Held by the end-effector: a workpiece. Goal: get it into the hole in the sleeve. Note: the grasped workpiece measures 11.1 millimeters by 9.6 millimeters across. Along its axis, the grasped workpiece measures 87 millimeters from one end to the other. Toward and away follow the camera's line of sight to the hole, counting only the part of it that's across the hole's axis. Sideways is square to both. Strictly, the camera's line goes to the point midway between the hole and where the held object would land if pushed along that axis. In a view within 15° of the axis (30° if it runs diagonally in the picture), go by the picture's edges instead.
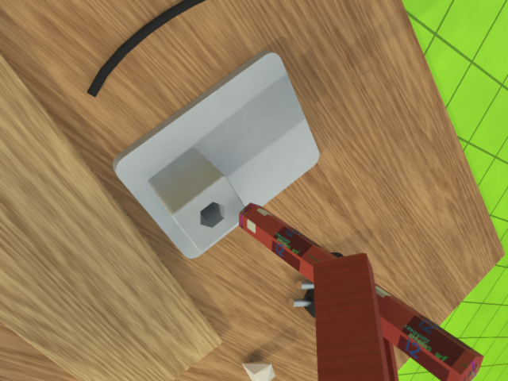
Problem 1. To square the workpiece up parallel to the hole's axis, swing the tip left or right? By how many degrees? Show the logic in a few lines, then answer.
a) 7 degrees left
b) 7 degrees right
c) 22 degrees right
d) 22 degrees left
Tip at (249, 215)
50 mm back along its center line: (351, 288)
If it were straight, that would be at (335, 300)
The difference has a component of 20.0 px right
At about 3.48 px/mm, that's 20.0 / 3.48 = 5.7 mm
Its back end leans asin(5.7 / 50) = 7° that way, so its tip points left
=> b

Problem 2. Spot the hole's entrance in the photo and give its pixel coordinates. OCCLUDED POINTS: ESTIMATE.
(212, 215)

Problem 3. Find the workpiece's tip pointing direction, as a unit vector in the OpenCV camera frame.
[-0.59, -0.38, 0.71]

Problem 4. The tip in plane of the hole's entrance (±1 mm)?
No

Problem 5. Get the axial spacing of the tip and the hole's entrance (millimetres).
9.0 mm

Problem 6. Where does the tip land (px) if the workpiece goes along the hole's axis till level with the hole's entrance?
(238, 204)
